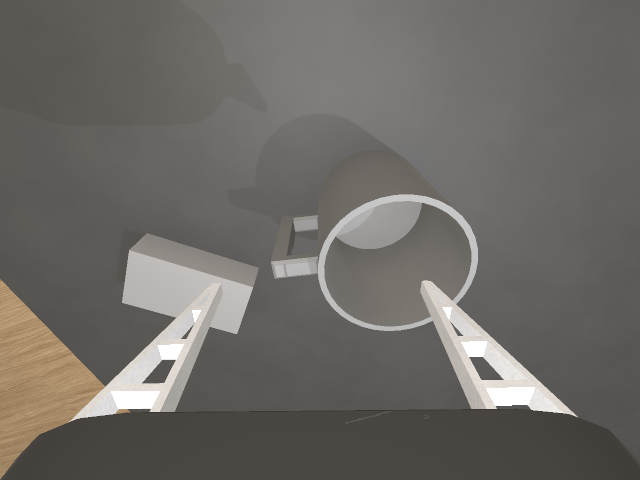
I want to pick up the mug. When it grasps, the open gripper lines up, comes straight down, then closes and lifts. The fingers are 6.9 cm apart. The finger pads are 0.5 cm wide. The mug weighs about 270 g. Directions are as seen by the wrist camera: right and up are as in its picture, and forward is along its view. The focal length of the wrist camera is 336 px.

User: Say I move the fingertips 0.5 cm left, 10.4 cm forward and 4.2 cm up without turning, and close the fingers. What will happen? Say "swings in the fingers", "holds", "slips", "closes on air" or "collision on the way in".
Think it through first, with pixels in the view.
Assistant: Open fingertips: (260, 201) and (365, 200)
Their height above the table: 5.0 cm
Way in: clear.
The fingers overlap it by 5.2 cm from their tips.
Width at the pads: 0.5 cm
Once gripped, the pads press on it about 10° from head-on.
Weight: about 270 g
Center of mass: (371, 226), 3.7 cm horizontally from the middle of where it's gripped
The pads can hold that.
Answer: holds
